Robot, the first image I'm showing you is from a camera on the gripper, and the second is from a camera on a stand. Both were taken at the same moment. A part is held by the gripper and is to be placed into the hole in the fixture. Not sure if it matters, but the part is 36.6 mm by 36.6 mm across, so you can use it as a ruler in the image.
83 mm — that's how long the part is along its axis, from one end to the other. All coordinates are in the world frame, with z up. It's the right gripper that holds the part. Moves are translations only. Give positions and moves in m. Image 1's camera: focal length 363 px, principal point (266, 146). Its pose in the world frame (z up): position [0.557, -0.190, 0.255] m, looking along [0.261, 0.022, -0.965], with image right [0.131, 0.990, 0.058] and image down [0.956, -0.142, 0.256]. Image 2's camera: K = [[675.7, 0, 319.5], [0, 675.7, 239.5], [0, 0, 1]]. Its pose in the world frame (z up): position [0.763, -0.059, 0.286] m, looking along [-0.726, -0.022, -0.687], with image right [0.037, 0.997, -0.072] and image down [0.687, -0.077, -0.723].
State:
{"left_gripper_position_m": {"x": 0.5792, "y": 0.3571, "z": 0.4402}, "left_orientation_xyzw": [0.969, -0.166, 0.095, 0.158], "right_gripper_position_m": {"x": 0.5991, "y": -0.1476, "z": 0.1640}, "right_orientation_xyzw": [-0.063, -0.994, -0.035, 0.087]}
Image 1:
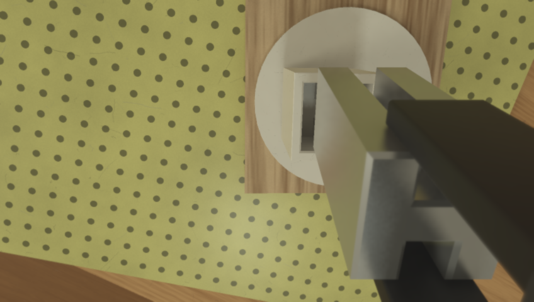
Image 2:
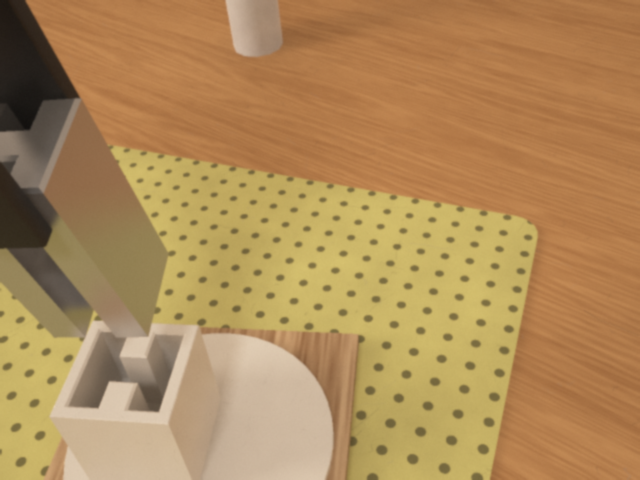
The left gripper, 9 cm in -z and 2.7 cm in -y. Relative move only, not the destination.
{"x": 0.0000, "y": -0.0270, "z": -0.0900}
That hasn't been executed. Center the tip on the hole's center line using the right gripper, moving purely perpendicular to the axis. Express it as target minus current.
{"x": 0.0102, "y": -0.0018, "z": 0.0000}
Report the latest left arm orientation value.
[0.969, -0.166, 0.095, 0.158]
